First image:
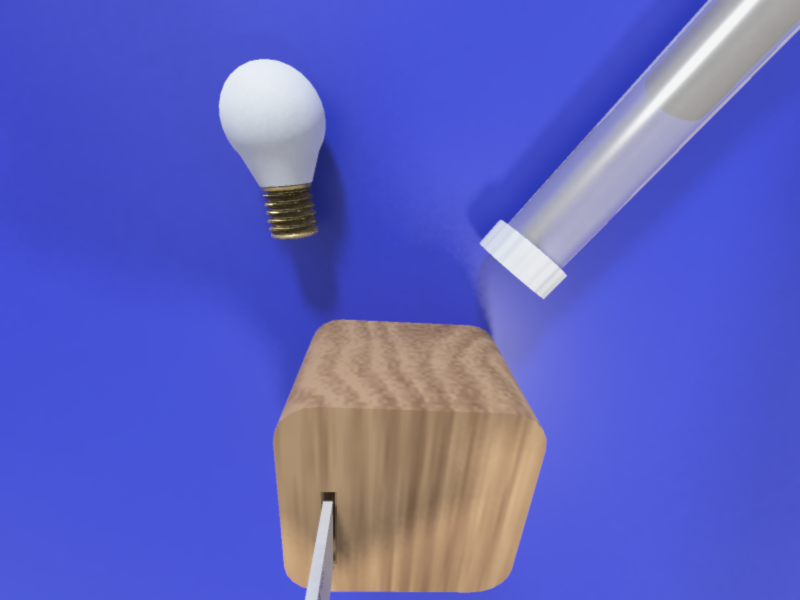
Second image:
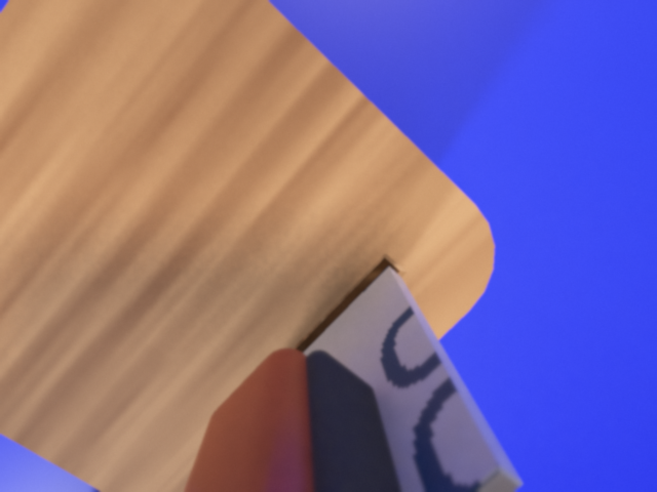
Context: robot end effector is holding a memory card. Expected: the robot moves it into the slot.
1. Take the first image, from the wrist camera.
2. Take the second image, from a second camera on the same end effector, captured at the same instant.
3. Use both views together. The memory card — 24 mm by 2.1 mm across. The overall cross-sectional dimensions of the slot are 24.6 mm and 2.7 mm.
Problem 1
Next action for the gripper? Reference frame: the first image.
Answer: It's lined up and straight, so guide it straight in.
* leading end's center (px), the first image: (328, 536)
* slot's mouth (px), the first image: (329, 530)
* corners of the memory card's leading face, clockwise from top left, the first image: (323, 500), (332, 500), (333, 568), (324, 568)
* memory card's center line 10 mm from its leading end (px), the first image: (321, 581)
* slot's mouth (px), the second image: (324, 335)
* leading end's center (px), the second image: (325, 340)
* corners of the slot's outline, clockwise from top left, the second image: (385, 258), (401, 272), (268, 405), (252, 394)
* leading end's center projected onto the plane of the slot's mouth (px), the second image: (324, 334)
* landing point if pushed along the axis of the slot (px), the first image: (329, 530)
